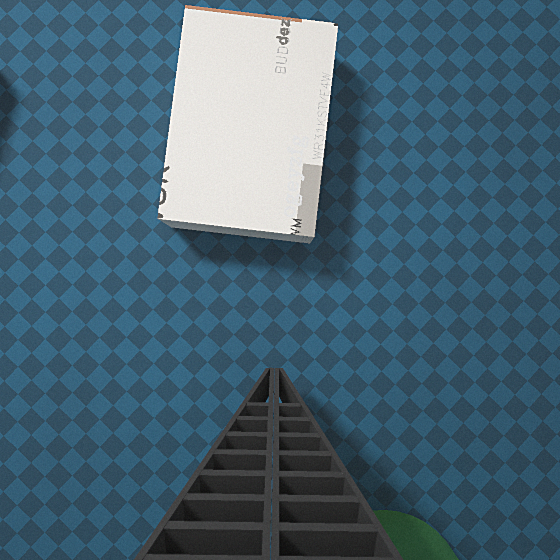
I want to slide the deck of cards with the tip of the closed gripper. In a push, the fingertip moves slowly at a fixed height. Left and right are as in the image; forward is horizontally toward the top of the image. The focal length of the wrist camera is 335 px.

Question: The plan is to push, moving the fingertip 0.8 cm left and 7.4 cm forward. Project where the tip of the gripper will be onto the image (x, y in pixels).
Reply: (255, 196)

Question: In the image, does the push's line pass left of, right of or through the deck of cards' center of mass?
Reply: Through it

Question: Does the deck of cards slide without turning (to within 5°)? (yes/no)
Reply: yes
